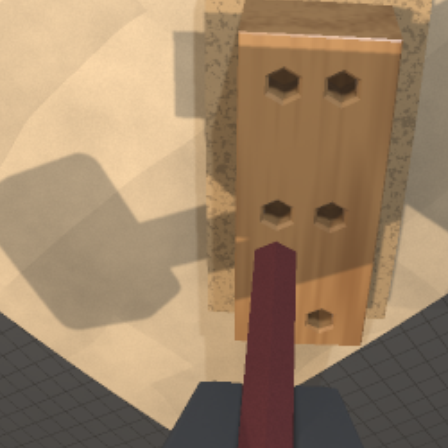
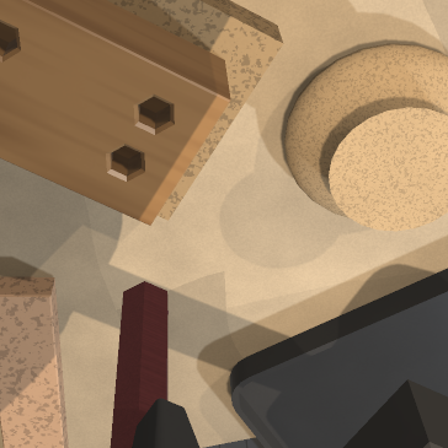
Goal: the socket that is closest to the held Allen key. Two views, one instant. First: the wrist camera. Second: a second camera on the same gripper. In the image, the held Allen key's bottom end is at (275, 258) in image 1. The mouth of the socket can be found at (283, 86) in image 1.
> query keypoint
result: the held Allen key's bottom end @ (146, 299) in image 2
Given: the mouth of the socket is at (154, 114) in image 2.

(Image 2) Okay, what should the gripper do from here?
It's lined up and straight, so push it straight in.
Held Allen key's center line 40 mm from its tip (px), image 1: (267, 407)
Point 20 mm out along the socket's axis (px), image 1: (282, 118)
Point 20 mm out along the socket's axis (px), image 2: (152, 149)
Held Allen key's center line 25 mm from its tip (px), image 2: (141, 396)
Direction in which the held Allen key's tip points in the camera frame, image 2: [0.04, -0.48, 0.87]
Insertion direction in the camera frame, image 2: [0.04, -0.49, 0.87]
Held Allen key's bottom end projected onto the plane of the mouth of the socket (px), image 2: (154, 114)
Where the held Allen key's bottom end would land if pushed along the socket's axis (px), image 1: (283, 86)
